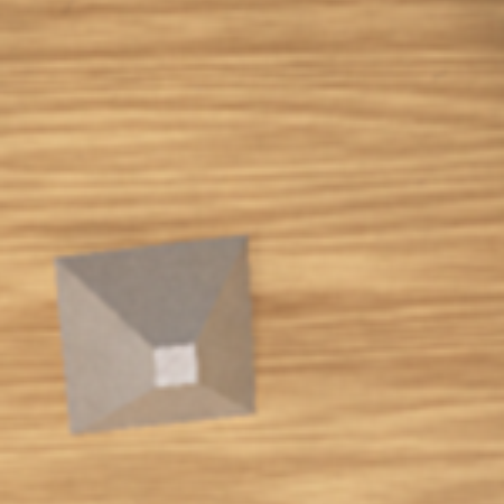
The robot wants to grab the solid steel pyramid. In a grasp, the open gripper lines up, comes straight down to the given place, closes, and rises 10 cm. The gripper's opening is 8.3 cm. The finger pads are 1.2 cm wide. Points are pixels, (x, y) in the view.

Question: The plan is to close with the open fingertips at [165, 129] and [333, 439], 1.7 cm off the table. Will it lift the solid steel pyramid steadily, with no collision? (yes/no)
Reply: no
